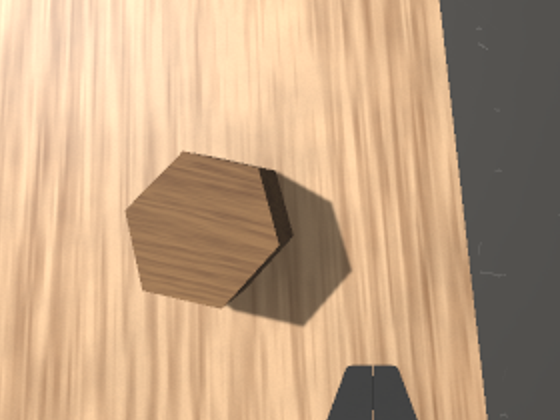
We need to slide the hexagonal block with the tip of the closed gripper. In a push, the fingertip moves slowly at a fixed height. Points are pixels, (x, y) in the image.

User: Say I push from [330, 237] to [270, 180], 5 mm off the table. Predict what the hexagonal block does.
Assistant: It slides, and turns counterclockwise by about 25° (seen from above).
